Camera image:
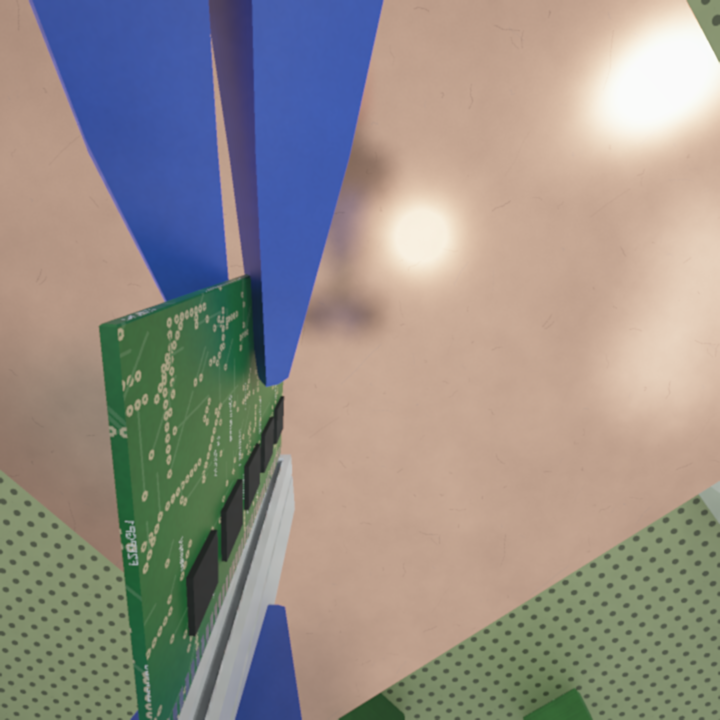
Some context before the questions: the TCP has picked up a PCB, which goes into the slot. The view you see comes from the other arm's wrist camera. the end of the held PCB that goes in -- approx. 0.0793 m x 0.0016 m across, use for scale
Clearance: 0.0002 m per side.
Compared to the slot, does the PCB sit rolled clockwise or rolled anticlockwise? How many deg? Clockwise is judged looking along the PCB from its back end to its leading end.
Clockwise, 1°
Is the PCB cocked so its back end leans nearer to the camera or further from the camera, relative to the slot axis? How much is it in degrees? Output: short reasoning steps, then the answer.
Leading end at (241, 545)
50 mm back along its center line: (241, 318)
If it were straight, that would be at (212, 322)
The difference has a component of 2.4 px further from the camera
At about 1.45 px/mm, that's 2.4 / 1.45 = 1.7 mm
Its back end leans asin(1.7 / 50) = 2° that way, so its leading end points nearer to the camera
Answer: Further, 2°
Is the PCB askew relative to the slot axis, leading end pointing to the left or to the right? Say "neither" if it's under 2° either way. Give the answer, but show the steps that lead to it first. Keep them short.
Leading end at (241, 545)
50 mm back along its center line: (241, 318)
If it were straight, that would be at (212, 322)
The difference has a component of 29.8 px to the right
At about 5.9 px/mm, that's 29.8 / 5.9 = 5.1 mm
Its back end leans asin(5.1 / 50) = 6° that way, so its leading end points to the left
Answer: Left
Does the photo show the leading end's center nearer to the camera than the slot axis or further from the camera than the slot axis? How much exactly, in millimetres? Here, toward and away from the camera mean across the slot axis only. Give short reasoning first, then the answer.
Leading end at (241, 545), slot at (249, 554)
Gap along the axis ≈ 9.6 mm
Pushed straight in, it lands at (245, 579)
Its miss has a component of 22.7 px nearer to the camera
Scale that way ≈ 3.35 px/mm
Offset = 22.7 / 3.35 = 6.8 mm
Answer: Nearer, 6.8 mm
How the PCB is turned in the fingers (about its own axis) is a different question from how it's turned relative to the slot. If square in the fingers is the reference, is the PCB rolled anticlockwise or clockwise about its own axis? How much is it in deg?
Clockwise, 31°
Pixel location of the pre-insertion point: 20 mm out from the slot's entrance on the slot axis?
(240, 485)
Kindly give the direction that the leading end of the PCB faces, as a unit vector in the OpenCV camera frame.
[-0.08, 0.95, 0.29]
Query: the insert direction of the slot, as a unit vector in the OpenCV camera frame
[0.00, 0.93, 0.36]
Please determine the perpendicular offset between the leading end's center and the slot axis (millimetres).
6.9 mm
